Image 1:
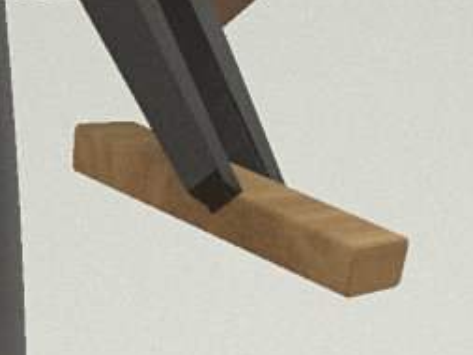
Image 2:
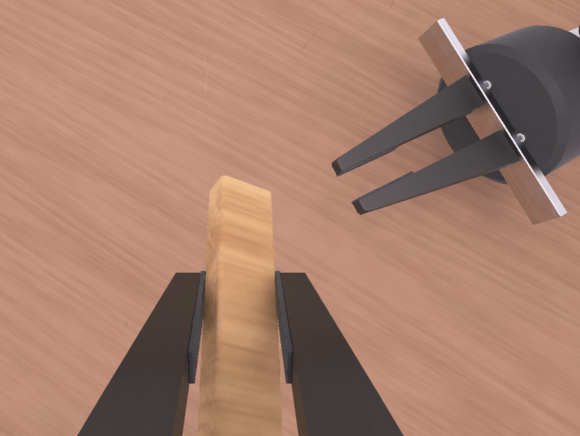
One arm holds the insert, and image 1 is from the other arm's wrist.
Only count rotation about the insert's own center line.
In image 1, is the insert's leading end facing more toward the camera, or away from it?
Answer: toward
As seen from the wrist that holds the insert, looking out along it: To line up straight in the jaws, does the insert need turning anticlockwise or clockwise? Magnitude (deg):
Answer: anticlockwise, 29°
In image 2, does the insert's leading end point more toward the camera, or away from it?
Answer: away
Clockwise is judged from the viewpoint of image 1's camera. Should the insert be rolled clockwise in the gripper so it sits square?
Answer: yes
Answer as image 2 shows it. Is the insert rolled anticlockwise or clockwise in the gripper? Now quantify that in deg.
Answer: clockwise, 29°
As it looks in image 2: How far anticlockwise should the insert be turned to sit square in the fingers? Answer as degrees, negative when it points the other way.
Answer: 29
